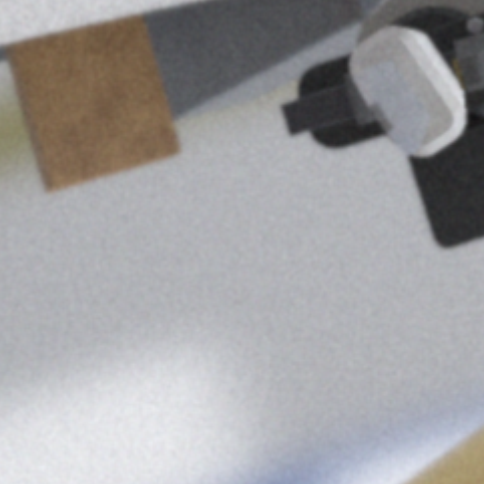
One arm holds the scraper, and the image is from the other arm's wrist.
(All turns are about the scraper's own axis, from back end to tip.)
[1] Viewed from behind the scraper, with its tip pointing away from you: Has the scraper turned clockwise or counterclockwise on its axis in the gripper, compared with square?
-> clockwise
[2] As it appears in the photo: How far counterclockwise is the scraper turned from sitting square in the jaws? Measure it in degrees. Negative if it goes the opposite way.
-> 17.7
